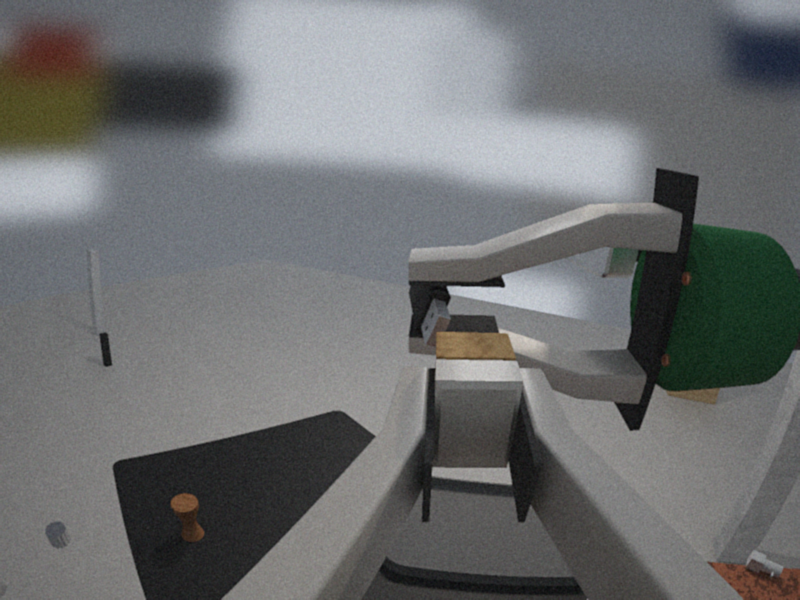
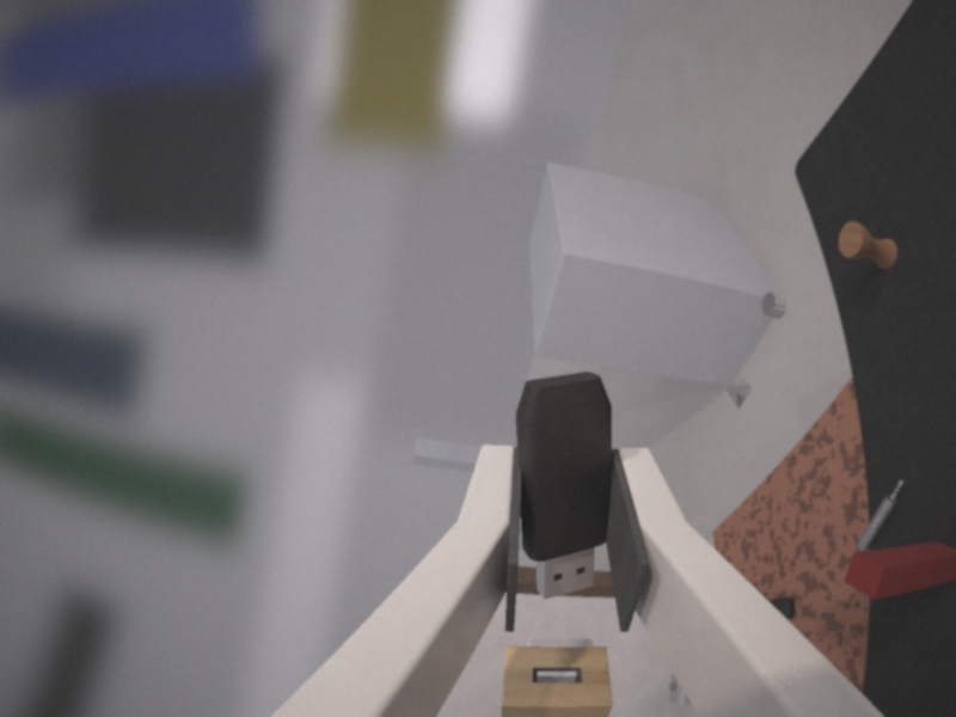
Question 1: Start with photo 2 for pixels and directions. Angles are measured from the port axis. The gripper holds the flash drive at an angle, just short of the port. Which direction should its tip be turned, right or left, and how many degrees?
Left, 6 degrees
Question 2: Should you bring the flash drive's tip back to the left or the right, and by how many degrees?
The left, 6°
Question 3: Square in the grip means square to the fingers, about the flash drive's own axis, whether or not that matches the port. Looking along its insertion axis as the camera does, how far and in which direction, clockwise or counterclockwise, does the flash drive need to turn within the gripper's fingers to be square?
It needs to turn 20° clockwise in the fingers.
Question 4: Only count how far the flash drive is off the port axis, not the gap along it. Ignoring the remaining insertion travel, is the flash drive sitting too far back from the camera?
Yes.
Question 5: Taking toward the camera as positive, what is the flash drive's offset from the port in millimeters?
-8.5 mm
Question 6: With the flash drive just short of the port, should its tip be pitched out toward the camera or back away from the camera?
Back away from the camera
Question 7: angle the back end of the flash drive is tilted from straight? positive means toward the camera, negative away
-8°
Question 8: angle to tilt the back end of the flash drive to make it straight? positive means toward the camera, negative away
+8°
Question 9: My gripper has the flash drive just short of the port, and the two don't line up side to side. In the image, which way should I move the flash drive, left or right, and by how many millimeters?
Right, 1.8 mm
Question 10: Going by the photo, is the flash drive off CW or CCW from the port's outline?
It's off 21° CCW.
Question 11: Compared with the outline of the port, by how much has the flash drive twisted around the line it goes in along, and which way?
Anticlockwise, 21°.
